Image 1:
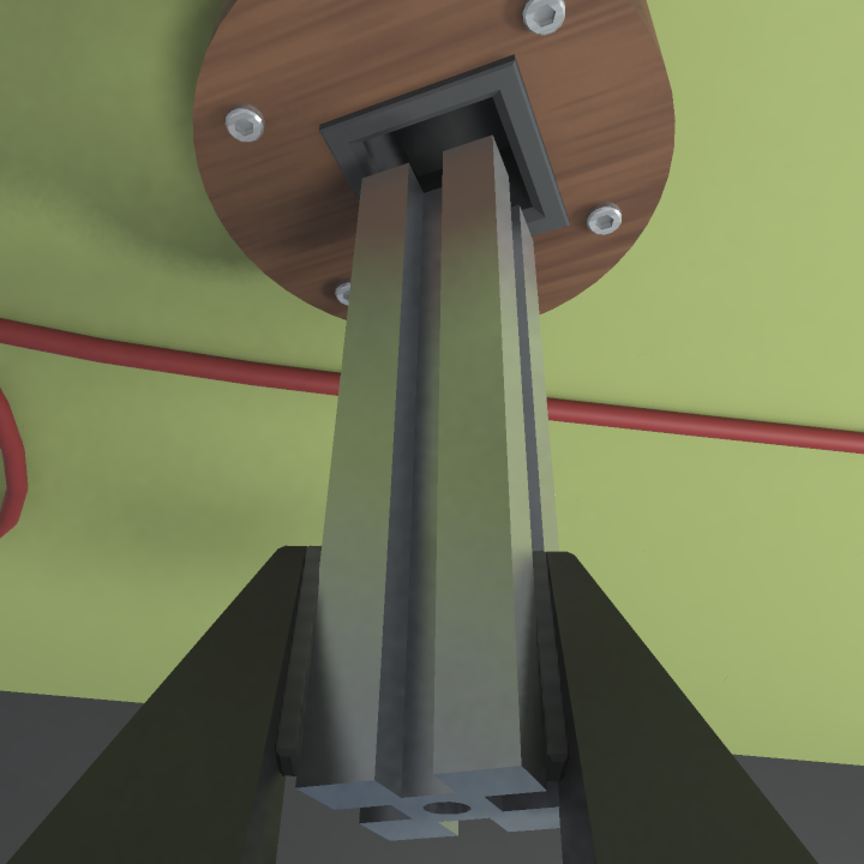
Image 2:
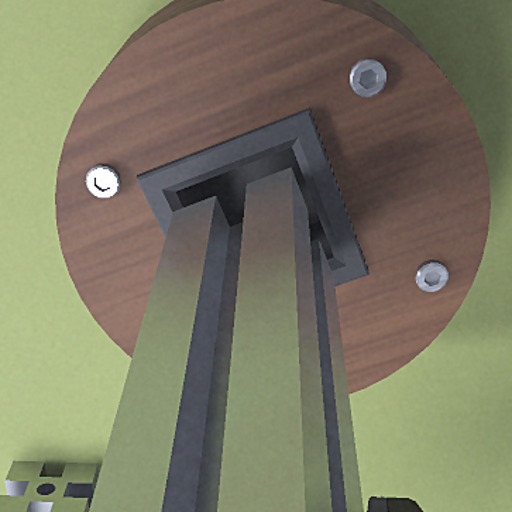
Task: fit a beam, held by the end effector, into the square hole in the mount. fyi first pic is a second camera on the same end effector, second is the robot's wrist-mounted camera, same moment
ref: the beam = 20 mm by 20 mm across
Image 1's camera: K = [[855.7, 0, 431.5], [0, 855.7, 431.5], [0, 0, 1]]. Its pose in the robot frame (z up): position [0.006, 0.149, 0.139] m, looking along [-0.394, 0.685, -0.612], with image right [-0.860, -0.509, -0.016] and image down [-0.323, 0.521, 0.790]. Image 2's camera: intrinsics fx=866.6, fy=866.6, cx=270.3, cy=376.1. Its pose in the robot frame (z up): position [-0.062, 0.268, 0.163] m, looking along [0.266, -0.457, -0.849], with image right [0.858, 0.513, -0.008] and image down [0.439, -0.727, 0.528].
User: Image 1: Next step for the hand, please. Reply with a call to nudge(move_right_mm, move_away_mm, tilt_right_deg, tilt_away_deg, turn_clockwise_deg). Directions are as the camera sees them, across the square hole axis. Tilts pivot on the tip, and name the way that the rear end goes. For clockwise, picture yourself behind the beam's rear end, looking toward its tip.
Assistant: nudge(0.0, 0.0, 0, 0, 0)
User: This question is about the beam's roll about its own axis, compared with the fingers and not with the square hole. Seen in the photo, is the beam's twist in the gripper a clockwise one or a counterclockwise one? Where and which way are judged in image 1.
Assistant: It's a counterclockwise twist.
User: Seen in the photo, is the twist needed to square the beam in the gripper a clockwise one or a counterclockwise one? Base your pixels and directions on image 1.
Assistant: It's a clockwise twist.
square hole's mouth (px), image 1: (450, 181)
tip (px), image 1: (450, 210)
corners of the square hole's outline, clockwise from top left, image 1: (361, 148), (492, 102), (533, 213), (414, 248)
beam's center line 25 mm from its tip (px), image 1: (449, 329)
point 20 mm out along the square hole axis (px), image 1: (450, 268)
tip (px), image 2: (255, 245)
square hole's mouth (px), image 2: (256, 228)
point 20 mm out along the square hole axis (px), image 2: (253, 280)
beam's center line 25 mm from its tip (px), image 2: (251, 318)
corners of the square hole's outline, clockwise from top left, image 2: (174, 194), (292, 150), (334, 261), (223, 299)
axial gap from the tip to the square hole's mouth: 7.1 mm
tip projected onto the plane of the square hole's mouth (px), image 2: (256, 228)
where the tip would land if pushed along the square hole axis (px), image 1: (450, 181)
